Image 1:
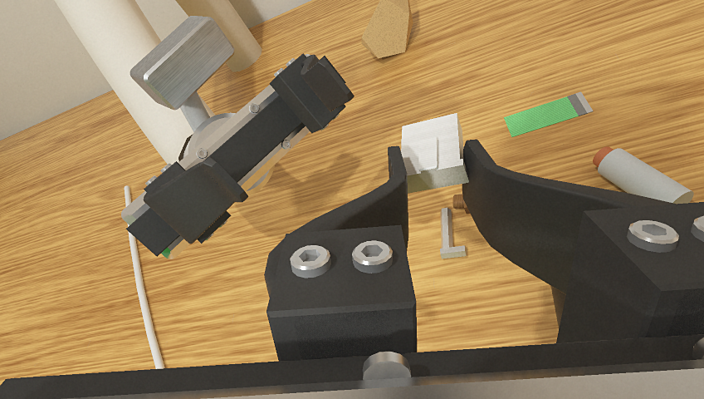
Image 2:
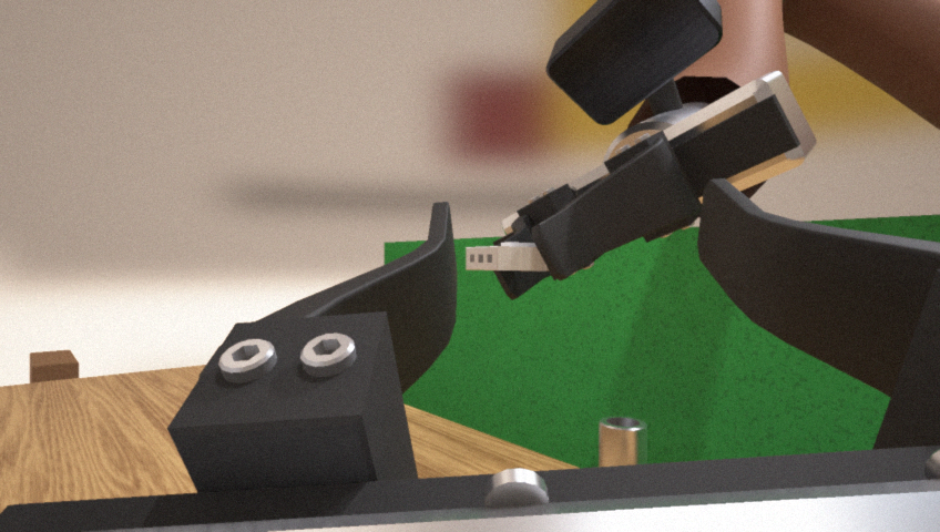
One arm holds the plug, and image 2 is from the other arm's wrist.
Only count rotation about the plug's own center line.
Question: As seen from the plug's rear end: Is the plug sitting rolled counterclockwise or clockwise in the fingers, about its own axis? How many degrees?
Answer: counterclockwise, 20°
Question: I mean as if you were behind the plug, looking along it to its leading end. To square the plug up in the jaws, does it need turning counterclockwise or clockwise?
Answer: clockwise
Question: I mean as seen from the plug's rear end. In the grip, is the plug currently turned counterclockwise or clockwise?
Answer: counterclockwise
